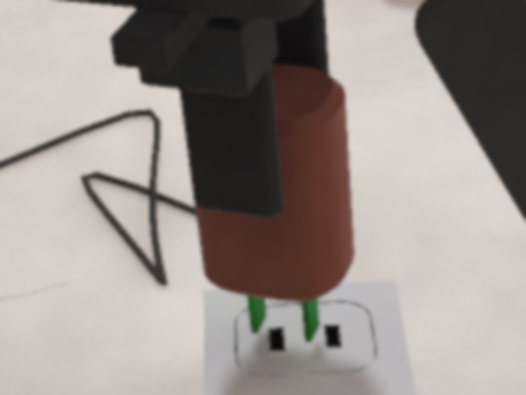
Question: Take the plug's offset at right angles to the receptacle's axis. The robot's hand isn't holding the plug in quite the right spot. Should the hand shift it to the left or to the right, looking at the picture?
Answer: It should shift it to the right.
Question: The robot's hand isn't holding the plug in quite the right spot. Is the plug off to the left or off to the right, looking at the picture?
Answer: It's off to the left.
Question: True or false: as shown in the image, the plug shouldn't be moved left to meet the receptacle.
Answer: True
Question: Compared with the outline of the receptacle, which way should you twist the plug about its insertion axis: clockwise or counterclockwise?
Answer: Twist it counterclockwise.
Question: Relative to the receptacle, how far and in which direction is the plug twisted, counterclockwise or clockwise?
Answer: It's twisted 22° clockwise.
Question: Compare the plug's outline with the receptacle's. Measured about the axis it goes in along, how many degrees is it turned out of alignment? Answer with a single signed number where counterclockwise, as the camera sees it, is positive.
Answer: -22 degrees
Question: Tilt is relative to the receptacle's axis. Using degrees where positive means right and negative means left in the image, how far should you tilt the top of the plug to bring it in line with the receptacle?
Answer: 3°
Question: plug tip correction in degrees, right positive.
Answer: -3
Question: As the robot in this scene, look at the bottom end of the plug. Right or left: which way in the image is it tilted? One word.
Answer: right
